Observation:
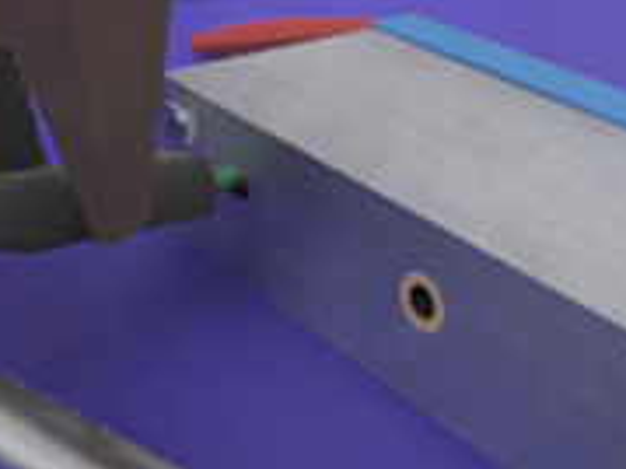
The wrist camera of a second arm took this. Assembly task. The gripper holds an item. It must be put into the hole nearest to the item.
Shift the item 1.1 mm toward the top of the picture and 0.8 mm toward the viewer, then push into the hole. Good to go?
Not yet. That move goes the wrong way. Swing the item's rear end 3° toward the bottom of the picture and 11° away from the viewer, pivoting on its tip. Twist it 15° clockwise, as seen from its rear end. Shift the item 1.1 mm toward the bottom of the picture and 0.8 mm toward the viewer. Then guide it straight in.
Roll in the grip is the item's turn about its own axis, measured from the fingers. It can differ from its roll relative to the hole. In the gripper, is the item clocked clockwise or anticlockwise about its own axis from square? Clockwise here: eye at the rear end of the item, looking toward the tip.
anticlockwise
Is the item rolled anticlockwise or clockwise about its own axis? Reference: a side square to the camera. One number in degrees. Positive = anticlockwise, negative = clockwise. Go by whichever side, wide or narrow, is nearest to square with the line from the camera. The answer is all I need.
-12
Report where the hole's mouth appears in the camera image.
(229, 181)
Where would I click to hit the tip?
(219, 175)
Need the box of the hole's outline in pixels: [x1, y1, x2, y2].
[210, 162, 249, 200]
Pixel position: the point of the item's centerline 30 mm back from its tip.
(37, 208)
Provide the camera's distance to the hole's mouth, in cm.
17.0 cm
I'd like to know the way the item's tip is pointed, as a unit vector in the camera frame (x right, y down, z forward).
[0.78, -0.10, 0.61]
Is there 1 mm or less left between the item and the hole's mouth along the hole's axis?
yes
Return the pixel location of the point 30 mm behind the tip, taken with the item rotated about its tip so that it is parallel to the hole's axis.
(17, 227)
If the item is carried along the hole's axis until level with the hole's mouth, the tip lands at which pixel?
(224, 174)
